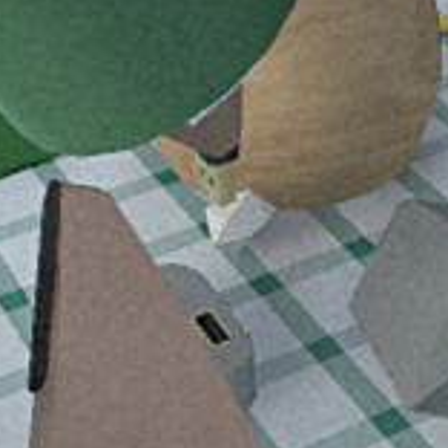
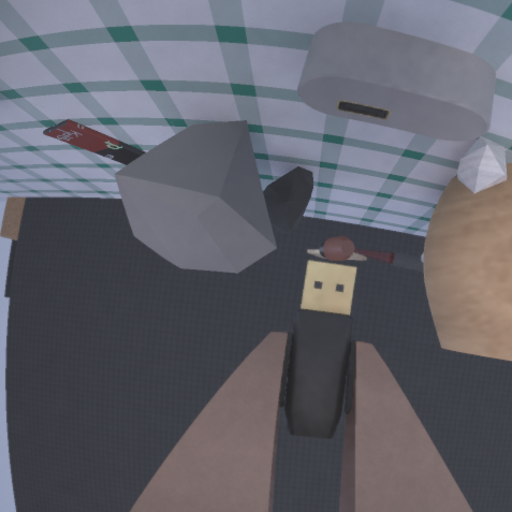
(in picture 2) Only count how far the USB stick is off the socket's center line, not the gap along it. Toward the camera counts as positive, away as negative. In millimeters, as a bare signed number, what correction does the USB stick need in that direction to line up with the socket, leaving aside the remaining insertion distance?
5

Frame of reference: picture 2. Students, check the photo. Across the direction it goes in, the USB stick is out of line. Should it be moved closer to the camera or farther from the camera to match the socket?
Closer
